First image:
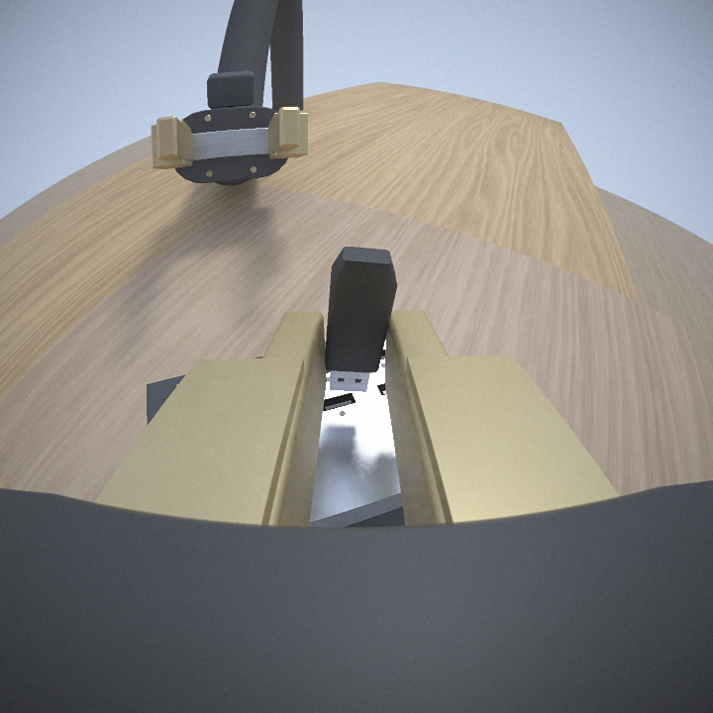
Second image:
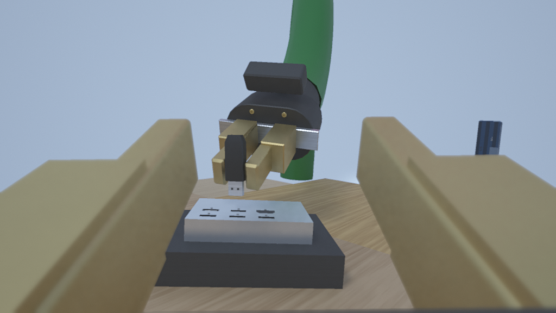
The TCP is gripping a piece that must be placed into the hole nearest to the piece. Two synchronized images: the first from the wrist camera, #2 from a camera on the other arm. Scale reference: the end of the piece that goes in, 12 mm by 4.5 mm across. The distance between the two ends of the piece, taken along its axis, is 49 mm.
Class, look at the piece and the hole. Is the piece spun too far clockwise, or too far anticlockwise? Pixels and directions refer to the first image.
clockwise
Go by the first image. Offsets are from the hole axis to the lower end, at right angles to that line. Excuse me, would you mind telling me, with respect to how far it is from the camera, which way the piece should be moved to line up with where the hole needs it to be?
Farther from the camera
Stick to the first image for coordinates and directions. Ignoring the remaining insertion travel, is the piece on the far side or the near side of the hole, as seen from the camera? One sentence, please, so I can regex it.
It is on the near side.
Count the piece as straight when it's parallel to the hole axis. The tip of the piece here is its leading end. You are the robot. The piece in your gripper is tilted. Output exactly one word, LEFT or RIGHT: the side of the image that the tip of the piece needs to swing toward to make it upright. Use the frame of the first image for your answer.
RIGHT
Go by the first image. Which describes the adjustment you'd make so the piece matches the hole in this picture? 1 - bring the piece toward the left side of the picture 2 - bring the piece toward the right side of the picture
1
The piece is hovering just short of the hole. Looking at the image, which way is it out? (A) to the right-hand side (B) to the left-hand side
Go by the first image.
A
